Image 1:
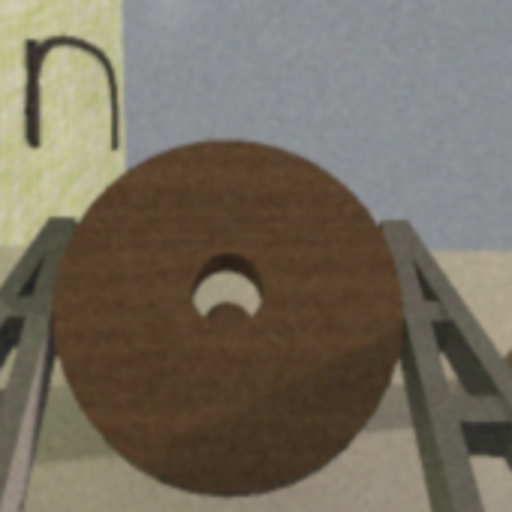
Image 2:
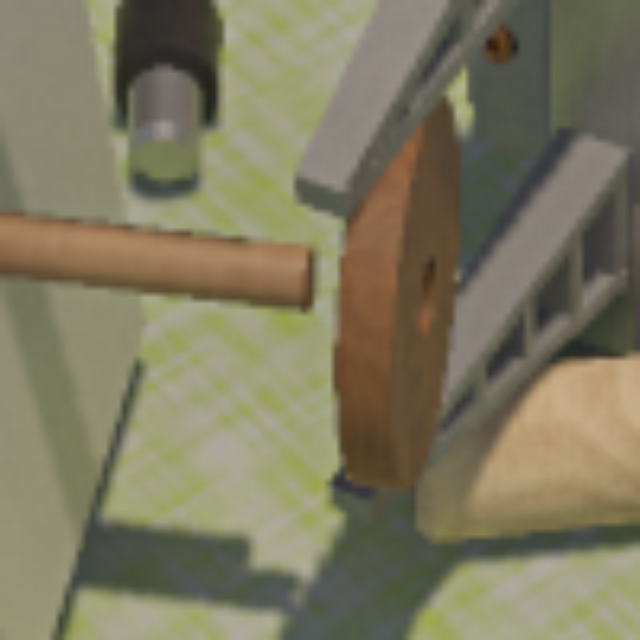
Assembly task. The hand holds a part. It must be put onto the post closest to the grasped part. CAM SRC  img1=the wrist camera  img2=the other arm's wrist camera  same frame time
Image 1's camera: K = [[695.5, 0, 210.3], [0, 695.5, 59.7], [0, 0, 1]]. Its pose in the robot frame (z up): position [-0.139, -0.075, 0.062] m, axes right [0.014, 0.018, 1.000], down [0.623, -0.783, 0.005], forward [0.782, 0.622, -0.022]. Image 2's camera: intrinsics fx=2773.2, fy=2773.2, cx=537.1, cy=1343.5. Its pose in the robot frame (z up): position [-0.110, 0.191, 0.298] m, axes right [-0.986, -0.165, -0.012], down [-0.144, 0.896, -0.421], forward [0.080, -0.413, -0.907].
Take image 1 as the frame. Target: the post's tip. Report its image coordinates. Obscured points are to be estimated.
(227, 327)
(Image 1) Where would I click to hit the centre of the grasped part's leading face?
(227, 305)
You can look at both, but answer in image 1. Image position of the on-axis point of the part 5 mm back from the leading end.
(227, 291)
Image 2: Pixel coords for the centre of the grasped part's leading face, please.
(372, 291)
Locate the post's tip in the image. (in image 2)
(310, 279)
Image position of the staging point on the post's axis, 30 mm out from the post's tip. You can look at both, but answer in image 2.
(570, 309)
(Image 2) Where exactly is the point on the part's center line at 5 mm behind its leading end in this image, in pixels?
(415, 296)
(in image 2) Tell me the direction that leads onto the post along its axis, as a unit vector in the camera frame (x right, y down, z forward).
[-0.99, -0.14, 0.08]
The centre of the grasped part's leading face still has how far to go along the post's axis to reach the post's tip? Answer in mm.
7.3 mm
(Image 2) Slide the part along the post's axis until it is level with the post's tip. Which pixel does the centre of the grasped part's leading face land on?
(310, 283)
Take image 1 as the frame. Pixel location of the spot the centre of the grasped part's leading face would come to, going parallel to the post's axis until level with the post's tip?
(226, 323)
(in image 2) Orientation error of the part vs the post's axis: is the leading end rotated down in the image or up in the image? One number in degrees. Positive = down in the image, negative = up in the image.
-0.2
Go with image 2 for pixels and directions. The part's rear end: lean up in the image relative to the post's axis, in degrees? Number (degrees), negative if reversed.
-0.2
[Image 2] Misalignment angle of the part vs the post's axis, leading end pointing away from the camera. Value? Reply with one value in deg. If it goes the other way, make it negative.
-0.1
